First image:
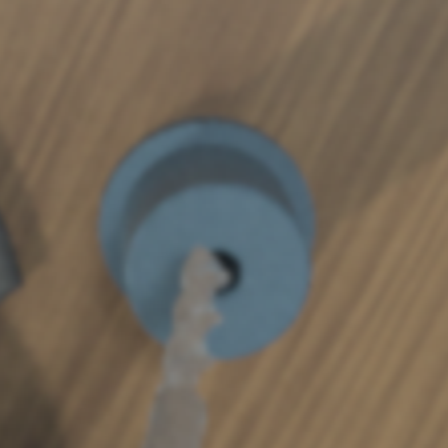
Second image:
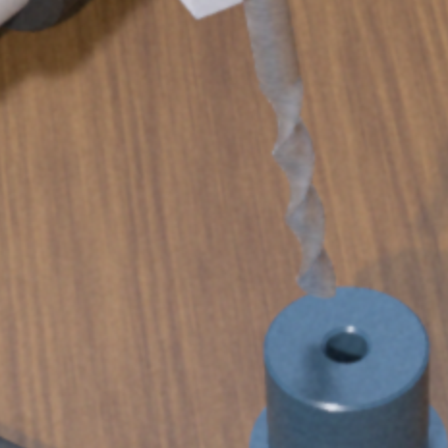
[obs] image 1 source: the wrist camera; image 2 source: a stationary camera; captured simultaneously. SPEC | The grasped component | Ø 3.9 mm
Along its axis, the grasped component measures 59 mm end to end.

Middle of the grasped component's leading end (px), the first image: (207, 265)
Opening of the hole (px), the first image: (219, 274)
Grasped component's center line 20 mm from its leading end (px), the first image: (191, 347)
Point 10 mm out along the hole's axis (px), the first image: (227, 307)
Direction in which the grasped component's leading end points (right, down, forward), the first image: [0.11, -0.37, 0.92]
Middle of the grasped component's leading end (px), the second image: (317, 289)
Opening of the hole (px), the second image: (346, 345)
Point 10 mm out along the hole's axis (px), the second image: (345, 277)
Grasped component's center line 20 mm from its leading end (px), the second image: (294, 162)
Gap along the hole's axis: 6.6 mm
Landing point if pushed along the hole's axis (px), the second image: (318, 334)
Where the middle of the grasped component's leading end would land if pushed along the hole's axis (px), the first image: (202, 244)

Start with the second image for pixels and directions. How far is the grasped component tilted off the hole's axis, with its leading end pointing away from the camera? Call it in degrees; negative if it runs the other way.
+6

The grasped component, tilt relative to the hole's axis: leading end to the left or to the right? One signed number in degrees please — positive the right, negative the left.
+5

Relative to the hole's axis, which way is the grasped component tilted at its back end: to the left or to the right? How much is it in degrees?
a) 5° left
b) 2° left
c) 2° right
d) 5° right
a

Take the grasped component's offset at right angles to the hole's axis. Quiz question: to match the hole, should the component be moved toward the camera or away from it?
Toward it

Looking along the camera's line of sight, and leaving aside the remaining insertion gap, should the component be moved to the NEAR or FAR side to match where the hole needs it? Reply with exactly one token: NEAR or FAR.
NEAR

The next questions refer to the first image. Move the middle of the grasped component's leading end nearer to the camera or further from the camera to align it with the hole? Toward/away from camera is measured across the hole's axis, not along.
Further

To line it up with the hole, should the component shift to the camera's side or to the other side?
the other side
